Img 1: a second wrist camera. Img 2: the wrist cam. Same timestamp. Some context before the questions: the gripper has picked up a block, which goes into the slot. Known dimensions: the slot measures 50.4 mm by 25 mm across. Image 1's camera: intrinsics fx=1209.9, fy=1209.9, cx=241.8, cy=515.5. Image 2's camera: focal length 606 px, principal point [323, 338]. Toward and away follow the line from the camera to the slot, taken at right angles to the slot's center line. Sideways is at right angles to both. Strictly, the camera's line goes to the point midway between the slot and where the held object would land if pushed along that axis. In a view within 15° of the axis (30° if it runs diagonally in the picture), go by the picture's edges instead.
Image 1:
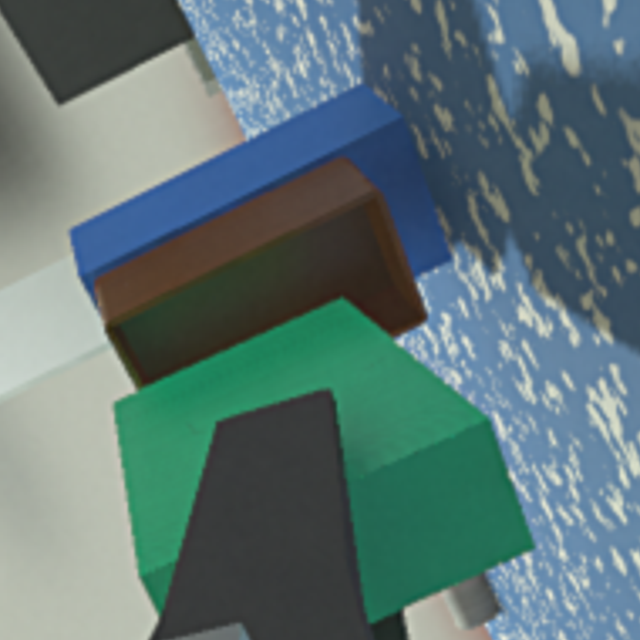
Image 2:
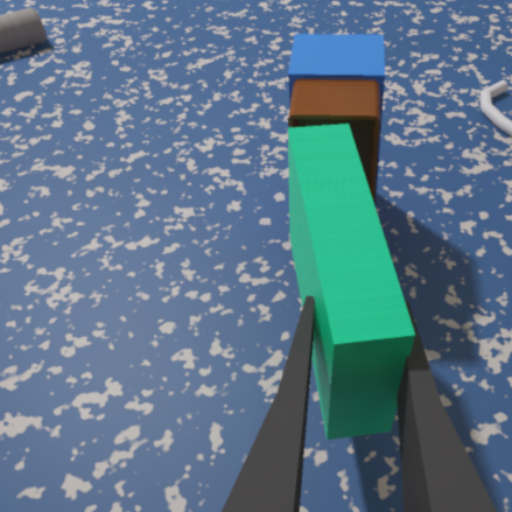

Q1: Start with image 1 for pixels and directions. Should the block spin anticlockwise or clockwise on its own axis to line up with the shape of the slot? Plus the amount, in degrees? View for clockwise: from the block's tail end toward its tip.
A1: 2° anticlockwise

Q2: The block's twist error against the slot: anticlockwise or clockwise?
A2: The twist error is clockwise.

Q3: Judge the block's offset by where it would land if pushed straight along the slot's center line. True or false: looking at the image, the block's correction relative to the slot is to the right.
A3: True

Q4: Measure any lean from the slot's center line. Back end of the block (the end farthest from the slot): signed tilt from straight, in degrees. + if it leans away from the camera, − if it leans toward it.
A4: -12°

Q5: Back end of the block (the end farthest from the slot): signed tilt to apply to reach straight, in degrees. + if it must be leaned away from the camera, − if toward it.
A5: 12°

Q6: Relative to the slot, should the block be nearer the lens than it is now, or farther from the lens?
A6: Nearer

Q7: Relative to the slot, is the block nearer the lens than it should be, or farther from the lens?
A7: Farther
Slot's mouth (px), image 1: [270, 323]
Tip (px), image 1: [246, 395]
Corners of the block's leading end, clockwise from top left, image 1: [112, 402], [342, 297], [377, 388], [154, 489]
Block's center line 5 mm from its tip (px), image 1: [251, 402]
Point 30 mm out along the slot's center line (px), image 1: [310, 398]
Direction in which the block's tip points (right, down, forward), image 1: [-0.14, -0.34, 0.93]
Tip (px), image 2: [316, 186]
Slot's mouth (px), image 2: [333, 187]
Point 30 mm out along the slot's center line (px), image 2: [330, 250]
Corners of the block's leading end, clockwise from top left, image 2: [287, 128], [348, 123], [340, 234], [289, 239]
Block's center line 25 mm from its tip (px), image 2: [330, 243]
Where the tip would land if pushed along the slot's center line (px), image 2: [318, 164]
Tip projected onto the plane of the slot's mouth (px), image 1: [234, 367]
